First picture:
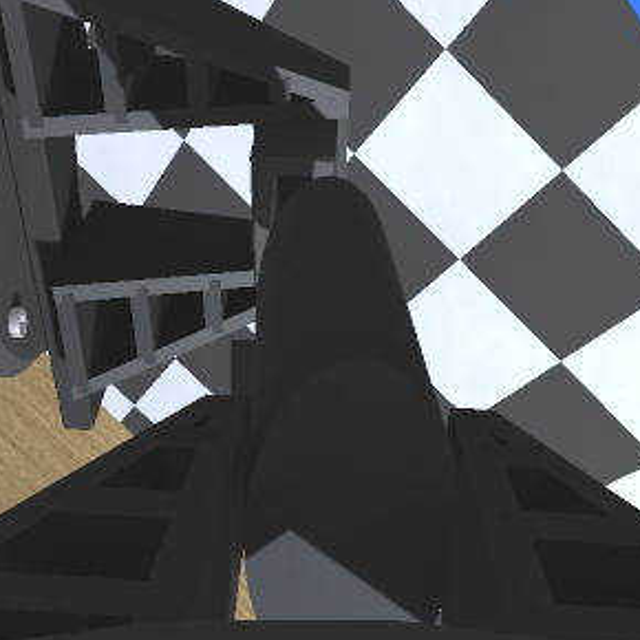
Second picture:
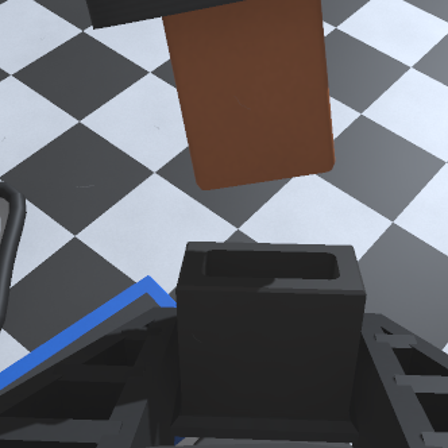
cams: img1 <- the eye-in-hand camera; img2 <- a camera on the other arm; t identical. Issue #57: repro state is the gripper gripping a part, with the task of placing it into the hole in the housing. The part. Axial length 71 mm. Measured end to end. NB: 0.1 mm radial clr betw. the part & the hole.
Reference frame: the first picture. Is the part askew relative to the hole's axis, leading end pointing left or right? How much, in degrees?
3.1° left

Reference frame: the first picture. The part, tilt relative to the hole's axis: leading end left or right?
Left

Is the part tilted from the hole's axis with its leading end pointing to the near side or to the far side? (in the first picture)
Far side

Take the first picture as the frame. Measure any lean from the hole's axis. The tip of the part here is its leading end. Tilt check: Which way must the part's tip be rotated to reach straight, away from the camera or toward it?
The tip must be rotated 10.8° toward the camera.

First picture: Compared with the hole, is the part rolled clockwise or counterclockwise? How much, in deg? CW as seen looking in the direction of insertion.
1.4° clockwise

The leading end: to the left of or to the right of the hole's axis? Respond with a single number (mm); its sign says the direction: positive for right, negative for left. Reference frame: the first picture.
+4.4

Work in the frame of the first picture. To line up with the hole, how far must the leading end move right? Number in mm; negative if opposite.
-4.4

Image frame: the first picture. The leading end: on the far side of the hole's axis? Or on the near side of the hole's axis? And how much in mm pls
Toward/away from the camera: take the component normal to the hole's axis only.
1.3 mm to the near side

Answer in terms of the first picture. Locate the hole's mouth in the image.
(293, 227)

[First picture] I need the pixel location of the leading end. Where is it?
(319, 255)

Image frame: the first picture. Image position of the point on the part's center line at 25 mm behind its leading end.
(327, 321)

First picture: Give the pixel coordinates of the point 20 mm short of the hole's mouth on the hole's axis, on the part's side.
(284, 296)

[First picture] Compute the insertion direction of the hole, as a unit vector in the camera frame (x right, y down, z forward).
[0.05, -0.63, 0.77]

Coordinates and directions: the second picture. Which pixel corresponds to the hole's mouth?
(270, 264)

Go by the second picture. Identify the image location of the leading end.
(266, 173)

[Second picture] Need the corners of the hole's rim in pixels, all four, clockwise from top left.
(205, 249), (335, 252), (341, 280), (200, 276)

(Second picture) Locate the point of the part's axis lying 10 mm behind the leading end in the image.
(253, 88)

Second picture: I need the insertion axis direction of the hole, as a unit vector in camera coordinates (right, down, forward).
[0.00, 0.83, 0.56]

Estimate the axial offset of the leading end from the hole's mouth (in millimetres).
10.1

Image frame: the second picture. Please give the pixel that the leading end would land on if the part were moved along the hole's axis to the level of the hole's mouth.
(263, 247)

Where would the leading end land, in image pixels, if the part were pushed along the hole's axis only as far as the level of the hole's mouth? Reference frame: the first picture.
(322, 222)
